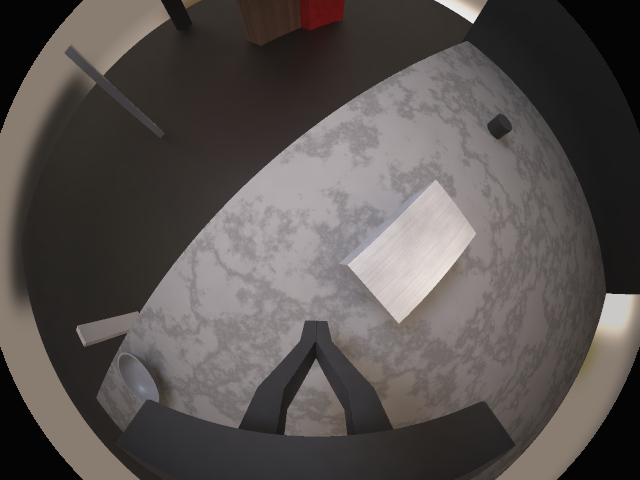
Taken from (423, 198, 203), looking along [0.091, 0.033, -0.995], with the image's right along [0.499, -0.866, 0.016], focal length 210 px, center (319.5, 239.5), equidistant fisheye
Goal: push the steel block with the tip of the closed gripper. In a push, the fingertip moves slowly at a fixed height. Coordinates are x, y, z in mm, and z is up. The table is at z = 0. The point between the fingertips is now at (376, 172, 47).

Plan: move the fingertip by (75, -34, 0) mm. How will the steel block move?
It slides along with almost no turn.
